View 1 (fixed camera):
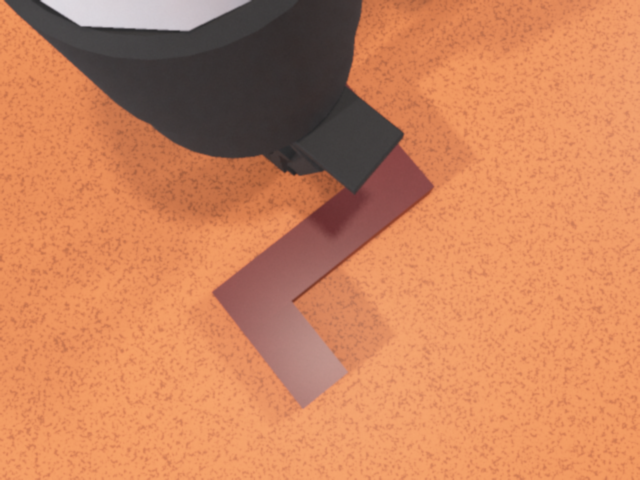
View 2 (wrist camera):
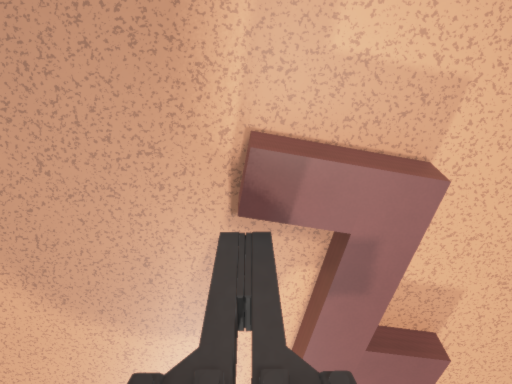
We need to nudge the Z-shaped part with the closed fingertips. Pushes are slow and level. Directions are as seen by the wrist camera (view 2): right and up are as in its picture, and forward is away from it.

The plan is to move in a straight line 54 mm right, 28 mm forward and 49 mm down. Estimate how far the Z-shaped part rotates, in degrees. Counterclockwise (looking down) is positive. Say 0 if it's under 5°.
20

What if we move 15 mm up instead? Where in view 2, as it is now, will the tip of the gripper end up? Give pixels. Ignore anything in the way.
(245, 208)
